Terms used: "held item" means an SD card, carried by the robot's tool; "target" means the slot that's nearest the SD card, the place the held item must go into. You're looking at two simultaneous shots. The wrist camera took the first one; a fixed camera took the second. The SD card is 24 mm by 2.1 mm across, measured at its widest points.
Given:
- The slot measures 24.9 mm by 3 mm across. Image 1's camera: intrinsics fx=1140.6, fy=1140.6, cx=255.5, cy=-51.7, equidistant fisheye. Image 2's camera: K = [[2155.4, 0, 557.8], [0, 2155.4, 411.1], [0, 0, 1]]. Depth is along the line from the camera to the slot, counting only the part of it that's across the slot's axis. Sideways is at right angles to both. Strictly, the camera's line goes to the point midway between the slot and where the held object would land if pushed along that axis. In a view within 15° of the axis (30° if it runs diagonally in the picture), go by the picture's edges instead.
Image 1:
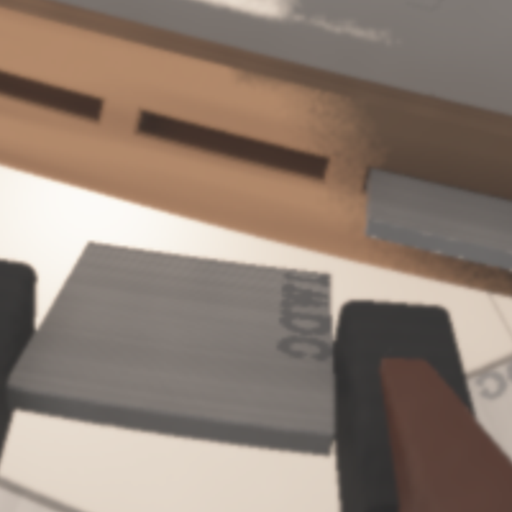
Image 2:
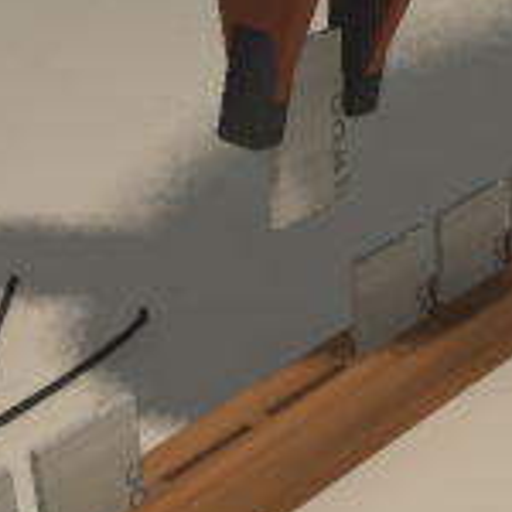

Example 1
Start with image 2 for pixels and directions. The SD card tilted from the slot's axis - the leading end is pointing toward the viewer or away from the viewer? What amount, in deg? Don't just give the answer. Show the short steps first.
If it were straight, the SD card would be seen about 70° from end-on
It's seen about 72° from end-on
Its back end leans 72 - 70 = 2° away from the viewer, so its leading end points toward the viewer
Answer: Toward, 2°
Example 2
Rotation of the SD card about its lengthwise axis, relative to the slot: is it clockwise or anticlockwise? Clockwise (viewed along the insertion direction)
Anticlockwise
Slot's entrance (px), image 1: (232, 145)
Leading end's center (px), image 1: (207, 267)
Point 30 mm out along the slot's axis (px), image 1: (194, 217)
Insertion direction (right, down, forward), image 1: [0.11, -0.08, 0.99]
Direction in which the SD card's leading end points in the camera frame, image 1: [0.05, -0.09, 0.99]
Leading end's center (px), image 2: (310, 210)
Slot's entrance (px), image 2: (305, 388)
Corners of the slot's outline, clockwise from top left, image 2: (259, 412), (336, 362), (349, 365), (272, 415)
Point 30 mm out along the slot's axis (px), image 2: (292, 242)
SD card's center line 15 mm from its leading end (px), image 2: (306, 131)
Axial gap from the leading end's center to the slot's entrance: 35.9 mm
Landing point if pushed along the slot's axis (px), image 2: (325, 385)
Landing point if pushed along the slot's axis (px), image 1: (249, 170)
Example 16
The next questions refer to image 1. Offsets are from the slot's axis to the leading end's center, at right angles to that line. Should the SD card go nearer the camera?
Yes
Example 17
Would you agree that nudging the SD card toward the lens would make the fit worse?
No
